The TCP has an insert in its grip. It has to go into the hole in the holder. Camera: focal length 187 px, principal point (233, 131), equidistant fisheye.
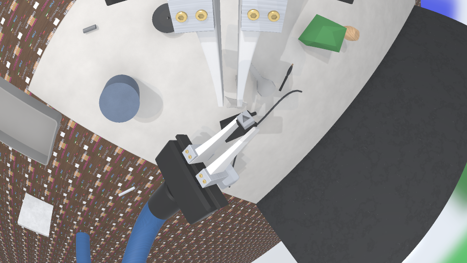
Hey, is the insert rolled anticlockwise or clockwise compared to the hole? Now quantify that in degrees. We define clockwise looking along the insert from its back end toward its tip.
Hard to tell from this view: probably between 19° clockwise and 17° anticlockwise. A closer look or another angle would help.

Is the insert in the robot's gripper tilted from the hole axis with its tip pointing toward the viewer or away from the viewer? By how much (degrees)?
away, 17°

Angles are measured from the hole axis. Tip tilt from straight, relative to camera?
17° away from the camera.

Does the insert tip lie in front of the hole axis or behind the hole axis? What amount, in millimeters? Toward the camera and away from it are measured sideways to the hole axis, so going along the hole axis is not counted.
0 mm

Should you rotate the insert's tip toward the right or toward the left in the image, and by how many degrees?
Toward the left, 23°

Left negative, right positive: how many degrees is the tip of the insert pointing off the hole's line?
23°

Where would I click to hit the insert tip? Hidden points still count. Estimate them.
(243, 104)

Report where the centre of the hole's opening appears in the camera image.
(245, 118)

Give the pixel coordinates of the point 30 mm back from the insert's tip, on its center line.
(226, 102)

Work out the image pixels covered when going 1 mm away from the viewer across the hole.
0.9

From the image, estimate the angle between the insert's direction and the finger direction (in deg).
41°

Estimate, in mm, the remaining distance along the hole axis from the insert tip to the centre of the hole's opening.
Hard to tell from this far: roughly 26 to 46 mm. A closer look would help.

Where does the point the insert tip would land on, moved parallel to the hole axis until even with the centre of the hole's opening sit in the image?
(246, 117)

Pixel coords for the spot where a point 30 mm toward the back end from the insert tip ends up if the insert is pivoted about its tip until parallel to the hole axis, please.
(239, 86)
